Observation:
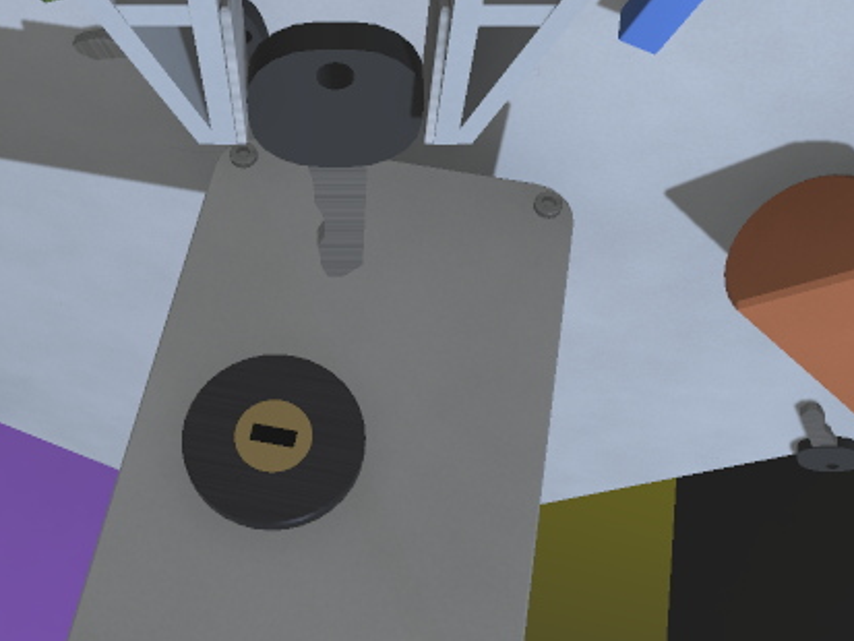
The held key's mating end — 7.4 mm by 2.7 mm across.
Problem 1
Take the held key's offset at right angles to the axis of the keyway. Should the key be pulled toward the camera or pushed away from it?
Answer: pulled

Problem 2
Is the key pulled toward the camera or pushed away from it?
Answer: pushed

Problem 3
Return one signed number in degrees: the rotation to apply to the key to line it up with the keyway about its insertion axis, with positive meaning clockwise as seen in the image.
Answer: 11

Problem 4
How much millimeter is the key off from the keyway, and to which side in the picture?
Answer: 11.2 mm to the right
